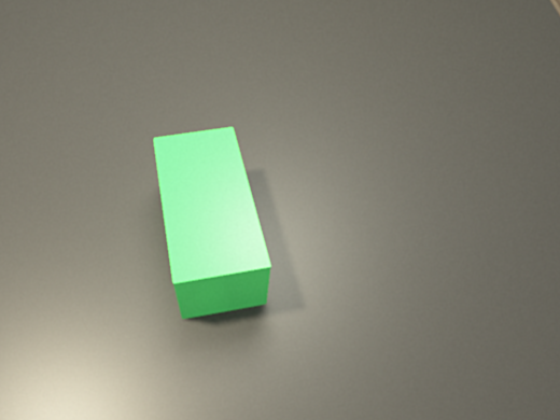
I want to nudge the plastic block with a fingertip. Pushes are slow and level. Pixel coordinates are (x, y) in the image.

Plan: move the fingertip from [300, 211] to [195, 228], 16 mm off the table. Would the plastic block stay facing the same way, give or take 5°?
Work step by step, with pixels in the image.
In the image, it goes mostly left.
The center of mass is at [208, 218]. Projected to the push's height, it's at [209, 226].
The push's line passes through the center of mass.
Pushing left, through the center of mass, slides it with almost no turn.
Answer: Yes.
